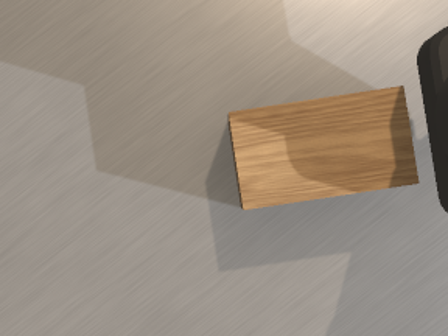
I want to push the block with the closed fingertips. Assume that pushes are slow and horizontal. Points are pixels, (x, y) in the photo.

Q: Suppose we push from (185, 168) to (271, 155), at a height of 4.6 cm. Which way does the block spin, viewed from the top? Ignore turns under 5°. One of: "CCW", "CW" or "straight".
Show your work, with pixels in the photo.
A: In the photo, it goes mostly right.
The center of mass is at (317, 150). Projected to the push's height, it's at (321, 148).
The push's line passes through the center of mass.
Pushing right, through the center of mass, slides it with almost no turn.
Answer: straight
